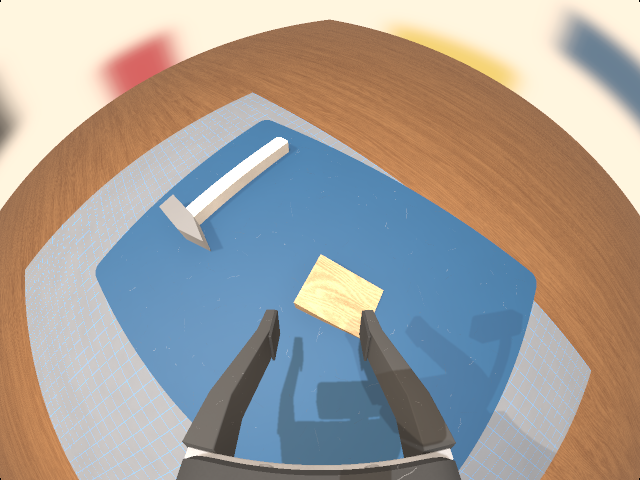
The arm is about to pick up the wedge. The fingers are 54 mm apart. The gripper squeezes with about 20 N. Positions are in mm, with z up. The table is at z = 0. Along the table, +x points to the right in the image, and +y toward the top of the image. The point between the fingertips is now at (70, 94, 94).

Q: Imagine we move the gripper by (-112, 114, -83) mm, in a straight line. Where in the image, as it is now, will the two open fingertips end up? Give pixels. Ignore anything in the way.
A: (207, 236) and (248, 236)

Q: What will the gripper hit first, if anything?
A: The hammer

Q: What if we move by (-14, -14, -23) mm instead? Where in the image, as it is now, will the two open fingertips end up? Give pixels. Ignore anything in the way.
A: (264, 344) and (336, 346)

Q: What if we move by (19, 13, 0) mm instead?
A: (307, 303) and (385, 302)

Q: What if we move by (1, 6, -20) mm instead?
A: (284, 319) and (357, 319)

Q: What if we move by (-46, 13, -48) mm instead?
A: (237, 315) and (297, 318)

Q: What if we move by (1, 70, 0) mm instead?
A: (285, 231) and (355, 231)

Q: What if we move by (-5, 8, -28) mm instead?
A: (279, 319) and (348, 319)

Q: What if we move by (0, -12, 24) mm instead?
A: (271, 335) and (367, 336)

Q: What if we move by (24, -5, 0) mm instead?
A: (314, 329) and (394, 327)
